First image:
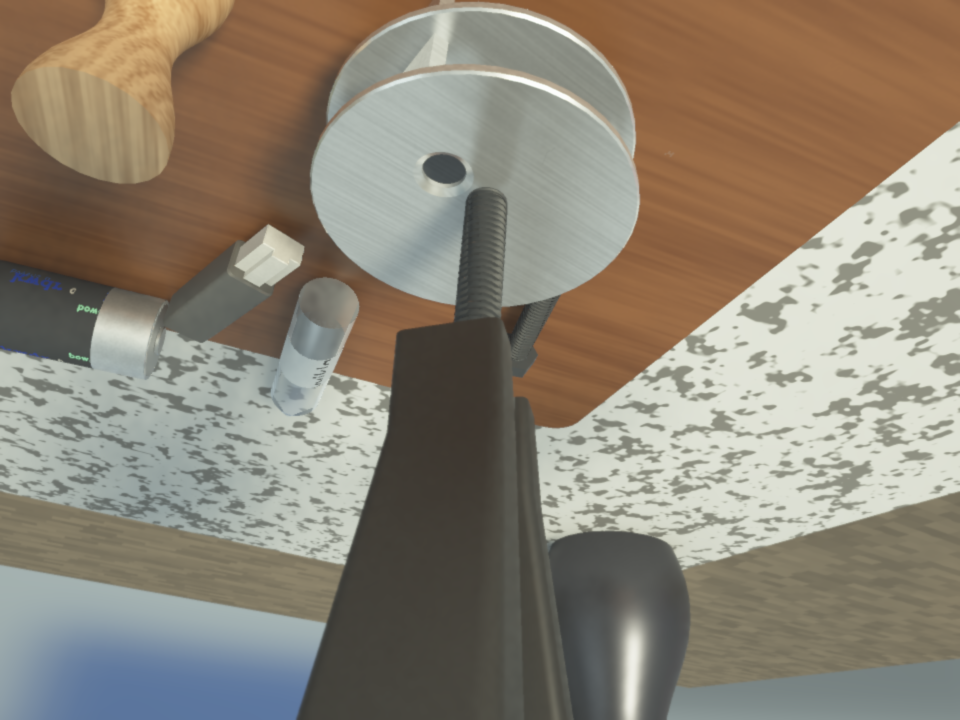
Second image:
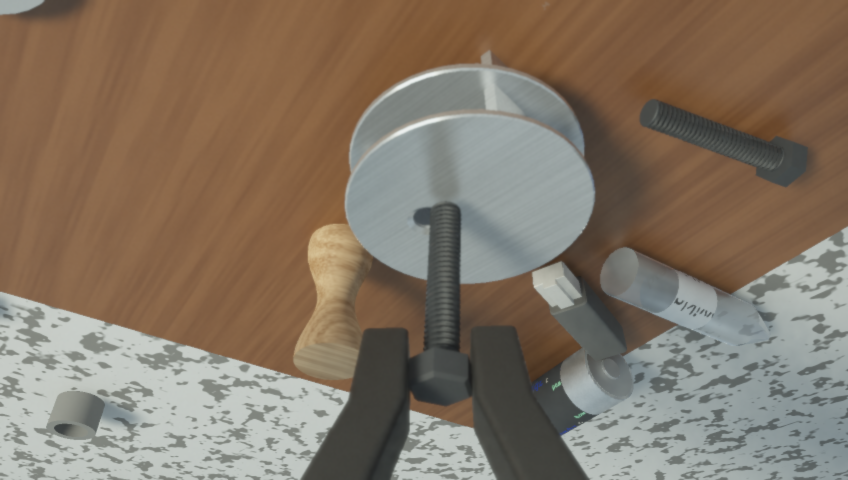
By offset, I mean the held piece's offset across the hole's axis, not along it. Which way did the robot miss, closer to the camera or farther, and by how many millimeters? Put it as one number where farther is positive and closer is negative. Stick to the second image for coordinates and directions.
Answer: -7.5 mm

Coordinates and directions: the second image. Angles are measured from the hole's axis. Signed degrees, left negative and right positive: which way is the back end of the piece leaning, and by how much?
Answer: -3°

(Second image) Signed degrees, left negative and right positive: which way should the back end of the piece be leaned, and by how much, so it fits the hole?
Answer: +3°

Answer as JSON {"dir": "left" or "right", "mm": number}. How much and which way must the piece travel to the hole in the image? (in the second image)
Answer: {"dir": "left", "mm": 4.4}

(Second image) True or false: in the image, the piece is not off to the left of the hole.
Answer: True

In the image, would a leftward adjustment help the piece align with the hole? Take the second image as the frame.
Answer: Yes
